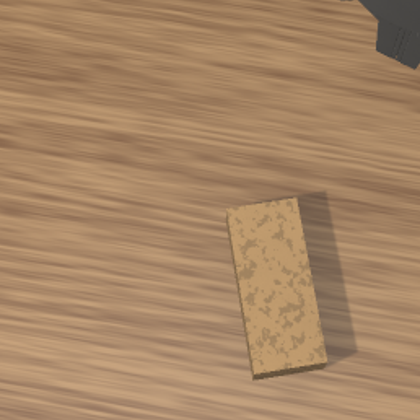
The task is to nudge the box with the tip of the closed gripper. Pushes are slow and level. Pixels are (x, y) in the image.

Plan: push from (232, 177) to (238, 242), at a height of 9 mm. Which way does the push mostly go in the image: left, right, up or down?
down

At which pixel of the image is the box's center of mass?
(274, 288)

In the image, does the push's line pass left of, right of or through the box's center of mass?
Left of it

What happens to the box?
It slides, and turns counterclockwise by about 10° (seen from above).
